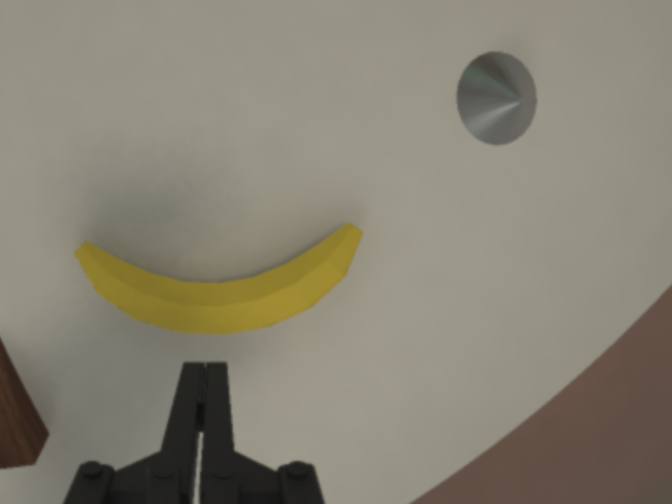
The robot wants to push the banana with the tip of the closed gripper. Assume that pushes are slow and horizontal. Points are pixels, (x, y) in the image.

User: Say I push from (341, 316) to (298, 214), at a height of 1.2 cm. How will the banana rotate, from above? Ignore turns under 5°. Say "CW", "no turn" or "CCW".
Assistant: CCW
